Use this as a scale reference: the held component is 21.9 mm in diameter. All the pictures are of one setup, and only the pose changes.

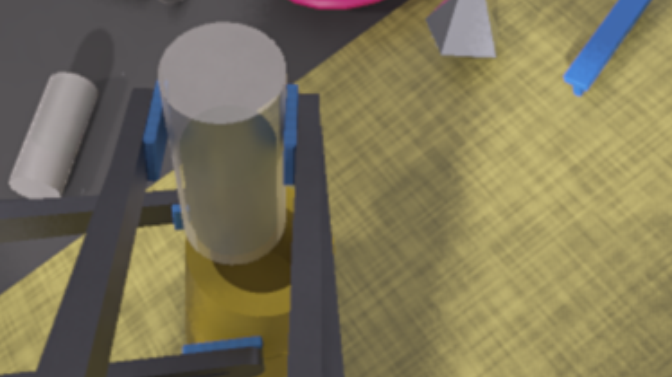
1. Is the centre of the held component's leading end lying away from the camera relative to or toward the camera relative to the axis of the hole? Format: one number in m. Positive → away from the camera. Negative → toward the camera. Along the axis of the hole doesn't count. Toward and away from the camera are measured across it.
0.0007
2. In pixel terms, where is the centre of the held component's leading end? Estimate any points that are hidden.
[234, 220]

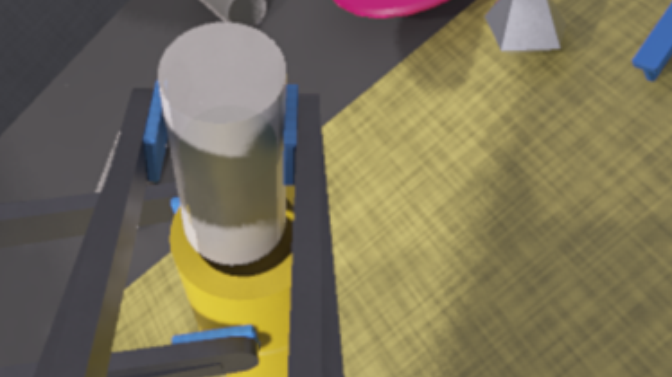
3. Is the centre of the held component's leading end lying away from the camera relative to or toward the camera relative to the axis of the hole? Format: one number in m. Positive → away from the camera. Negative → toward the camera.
0.0023
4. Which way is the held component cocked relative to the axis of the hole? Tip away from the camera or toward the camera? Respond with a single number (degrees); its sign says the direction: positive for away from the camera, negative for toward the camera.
5
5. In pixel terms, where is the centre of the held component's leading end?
[234, 220]

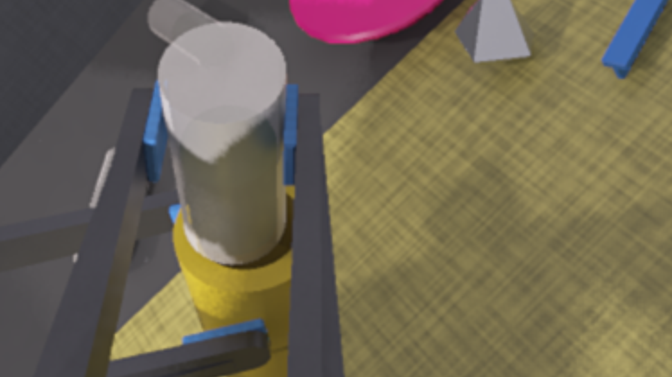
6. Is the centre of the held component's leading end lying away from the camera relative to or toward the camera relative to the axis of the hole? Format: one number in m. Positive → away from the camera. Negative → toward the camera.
0.0007
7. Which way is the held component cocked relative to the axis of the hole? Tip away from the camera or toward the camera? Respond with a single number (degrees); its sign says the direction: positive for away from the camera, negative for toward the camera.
8
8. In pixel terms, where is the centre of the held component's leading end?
[234, 220]

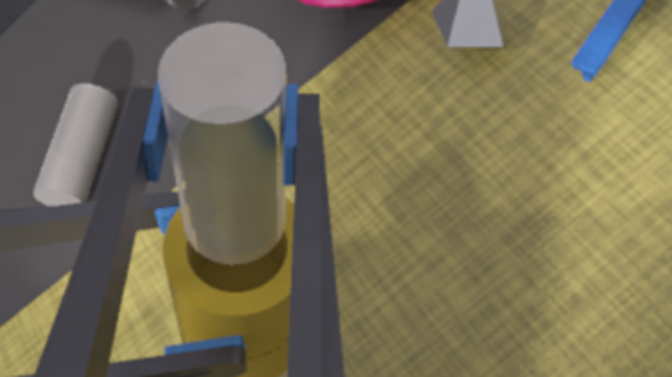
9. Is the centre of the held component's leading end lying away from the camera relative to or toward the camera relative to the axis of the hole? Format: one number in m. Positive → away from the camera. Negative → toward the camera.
0.0000
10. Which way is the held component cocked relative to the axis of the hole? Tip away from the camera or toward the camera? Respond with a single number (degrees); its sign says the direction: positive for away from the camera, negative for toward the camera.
0
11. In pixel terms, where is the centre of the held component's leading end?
[234, 220]

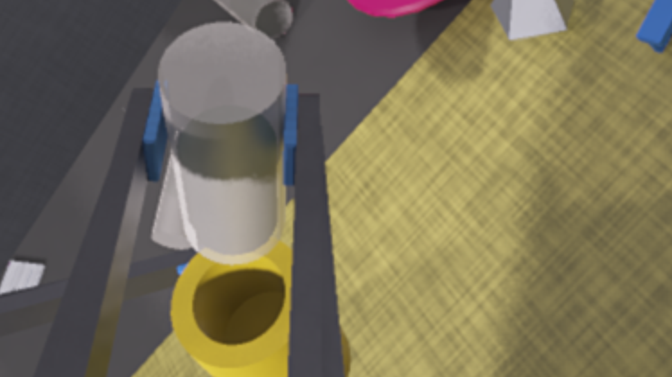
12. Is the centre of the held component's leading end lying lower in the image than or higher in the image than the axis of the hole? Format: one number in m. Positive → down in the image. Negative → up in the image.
-0.0070
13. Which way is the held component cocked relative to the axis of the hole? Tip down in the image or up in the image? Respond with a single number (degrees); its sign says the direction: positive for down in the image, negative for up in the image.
1
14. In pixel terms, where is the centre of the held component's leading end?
[234, 220]
